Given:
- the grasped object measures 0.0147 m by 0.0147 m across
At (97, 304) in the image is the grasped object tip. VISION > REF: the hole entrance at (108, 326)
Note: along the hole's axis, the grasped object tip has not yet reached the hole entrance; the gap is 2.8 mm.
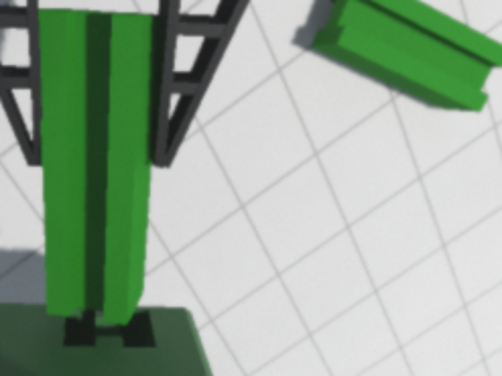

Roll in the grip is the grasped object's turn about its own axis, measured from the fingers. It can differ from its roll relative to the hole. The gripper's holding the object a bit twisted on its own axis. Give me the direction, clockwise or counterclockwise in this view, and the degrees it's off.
Clockwise, 20°
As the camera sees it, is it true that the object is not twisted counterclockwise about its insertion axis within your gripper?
Yes
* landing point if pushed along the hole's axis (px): (96, 318)
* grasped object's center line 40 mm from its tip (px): (102, 53)
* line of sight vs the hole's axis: 65°
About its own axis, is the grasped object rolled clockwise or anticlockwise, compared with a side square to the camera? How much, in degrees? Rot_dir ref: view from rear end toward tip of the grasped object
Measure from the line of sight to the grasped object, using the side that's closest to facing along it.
clockwise, 15°
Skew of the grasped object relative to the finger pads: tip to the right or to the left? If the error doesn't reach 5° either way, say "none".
none
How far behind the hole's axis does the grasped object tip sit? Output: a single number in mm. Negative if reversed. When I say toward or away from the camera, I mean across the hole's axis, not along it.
3
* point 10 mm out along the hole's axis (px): (110, 274)
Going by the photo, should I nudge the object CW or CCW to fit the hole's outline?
Nudge it 16° CCW.
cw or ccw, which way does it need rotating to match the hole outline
ccw
